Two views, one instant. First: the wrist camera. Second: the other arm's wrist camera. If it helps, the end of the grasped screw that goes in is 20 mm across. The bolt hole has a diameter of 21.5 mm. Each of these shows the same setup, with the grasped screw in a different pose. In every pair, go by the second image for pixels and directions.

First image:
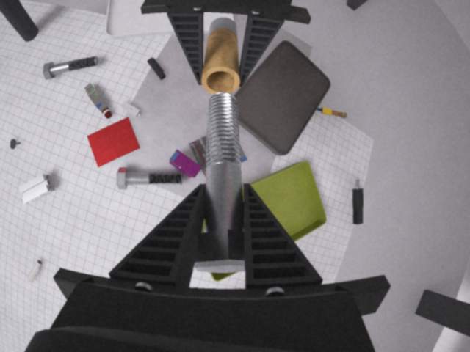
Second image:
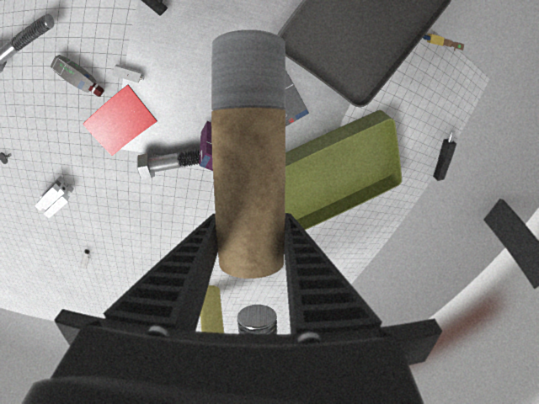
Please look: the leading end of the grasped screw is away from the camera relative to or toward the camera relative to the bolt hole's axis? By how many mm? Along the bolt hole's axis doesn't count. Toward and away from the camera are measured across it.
toward, 4.5 mm
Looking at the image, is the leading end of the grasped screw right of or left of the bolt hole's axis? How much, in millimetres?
right, 1.6 mm
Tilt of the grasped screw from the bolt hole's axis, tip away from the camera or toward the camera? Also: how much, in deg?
away, 1°
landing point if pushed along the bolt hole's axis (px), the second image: (255, 266)
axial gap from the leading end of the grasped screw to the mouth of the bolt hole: 27.2 mm

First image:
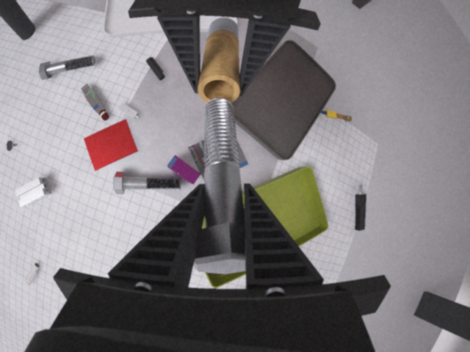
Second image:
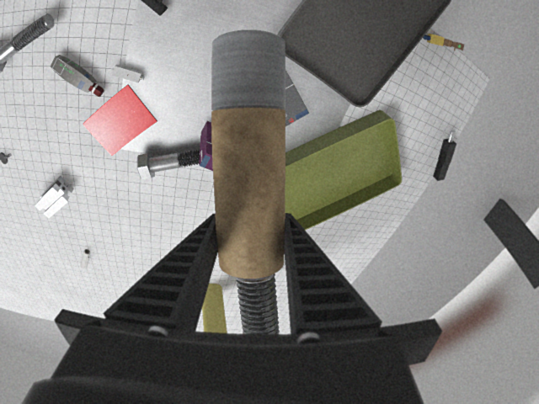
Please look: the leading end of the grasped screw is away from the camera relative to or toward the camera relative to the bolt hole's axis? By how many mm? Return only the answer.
away, 7.0 mm
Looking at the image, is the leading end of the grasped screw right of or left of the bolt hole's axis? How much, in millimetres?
right, 1.6 mm
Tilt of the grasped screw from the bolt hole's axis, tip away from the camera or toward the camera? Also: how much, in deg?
away, 8°
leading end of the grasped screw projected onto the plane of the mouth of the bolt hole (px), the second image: (254, 255)
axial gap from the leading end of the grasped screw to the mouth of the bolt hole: 10.0 mm
